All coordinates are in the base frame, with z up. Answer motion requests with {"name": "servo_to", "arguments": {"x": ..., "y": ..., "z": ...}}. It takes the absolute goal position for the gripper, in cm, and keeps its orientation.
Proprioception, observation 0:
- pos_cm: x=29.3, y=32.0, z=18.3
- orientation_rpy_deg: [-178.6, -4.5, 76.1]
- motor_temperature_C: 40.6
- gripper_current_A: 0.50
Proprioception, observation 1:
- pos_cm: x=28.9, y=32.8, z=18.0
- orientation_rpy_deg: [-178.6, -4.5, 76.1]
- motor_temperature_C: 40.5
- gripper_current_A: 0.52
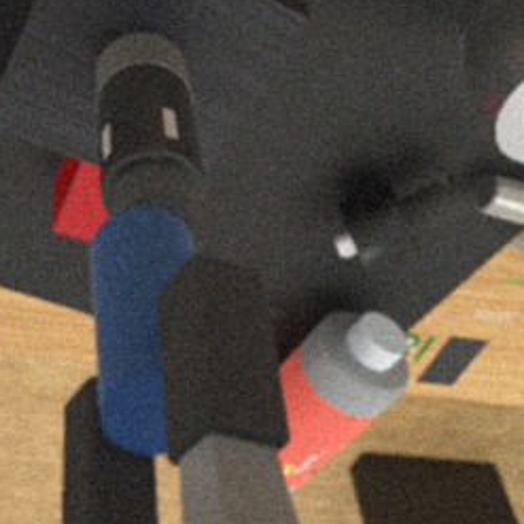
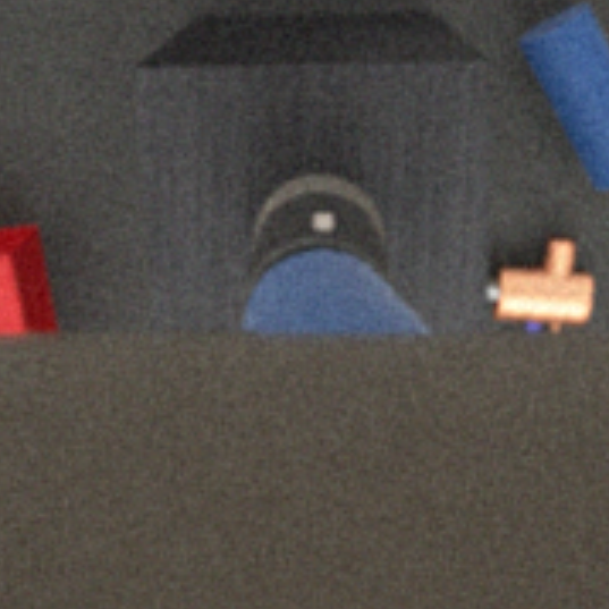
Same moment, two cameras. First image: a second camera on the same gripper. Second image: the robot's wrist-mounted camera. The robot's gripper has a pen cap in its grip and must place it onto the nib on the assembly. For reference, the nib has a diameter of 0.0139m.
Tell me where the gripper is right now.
x=28.9, y=32.8, z=18.0
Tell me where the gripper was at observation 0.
x=29.3, y=32.0, z=18.3
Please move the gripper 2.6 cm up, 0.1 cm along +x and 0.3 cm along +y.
{"name": "servo_to", "arguments": {"x": 29.0, "y": 33.1, "z": 20.6}}
